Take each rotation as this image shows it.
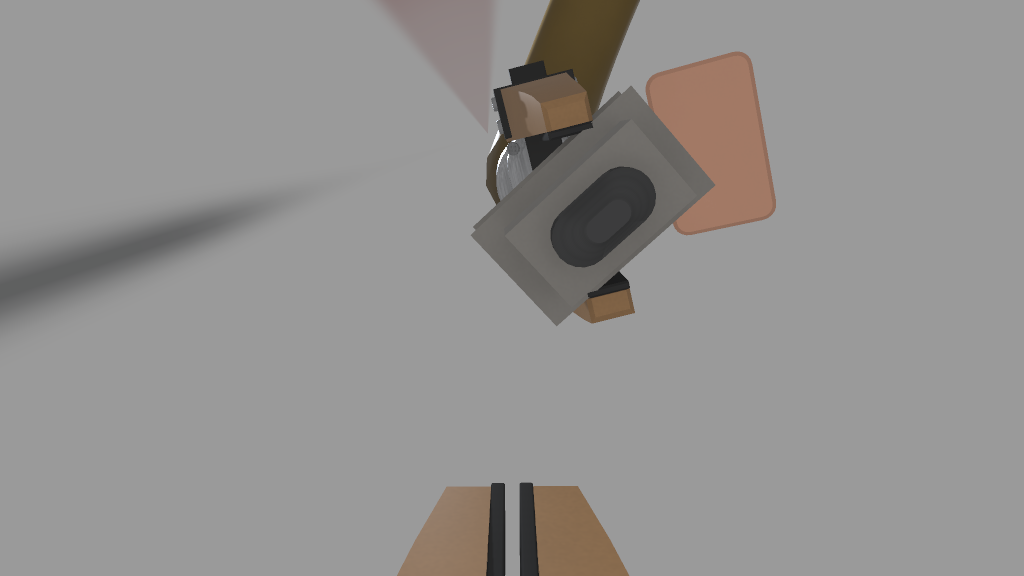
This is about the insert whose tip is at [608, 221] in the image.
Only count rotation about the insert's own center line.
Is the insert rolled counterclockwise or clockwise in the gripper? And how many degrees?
counterclockwise, 29°
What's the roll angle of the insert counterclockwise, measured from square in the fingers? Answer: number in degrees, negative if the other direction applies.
29
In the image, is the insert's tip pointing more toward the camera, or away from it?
toward
